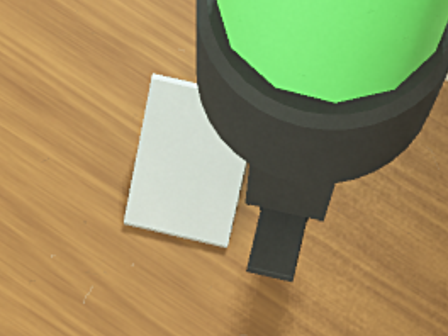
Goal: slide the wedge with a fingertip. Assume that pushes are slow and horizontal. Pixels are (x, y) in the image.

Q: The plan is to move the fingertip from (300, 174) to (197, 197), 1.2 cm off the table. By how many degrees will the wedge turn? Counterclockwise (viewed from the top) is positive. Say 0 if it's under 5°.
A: -27
